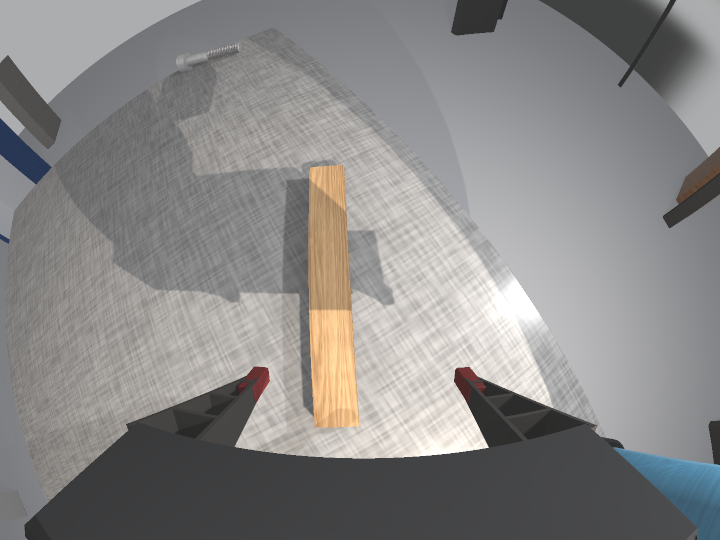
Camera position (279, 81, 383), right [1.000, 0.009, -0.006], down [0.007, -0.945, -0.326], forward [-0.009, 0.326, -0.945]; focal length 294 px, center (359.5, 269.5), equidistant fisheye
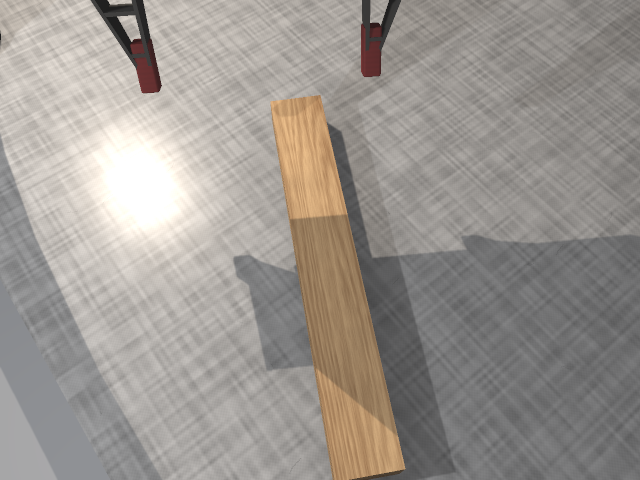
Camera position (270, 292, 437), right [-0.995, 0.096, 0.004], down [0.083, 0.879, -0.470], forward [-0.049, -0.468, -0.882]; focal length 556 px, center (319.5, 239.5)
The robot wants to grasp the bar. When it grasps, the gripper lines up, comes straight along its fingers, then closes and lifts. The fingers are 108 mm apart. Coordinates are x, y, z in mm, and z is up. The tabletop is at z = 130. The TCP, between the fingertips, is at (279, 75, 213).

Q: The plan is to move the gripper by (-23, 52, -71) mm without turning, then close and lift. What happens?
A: It's held firmly, and lifts cleanly.
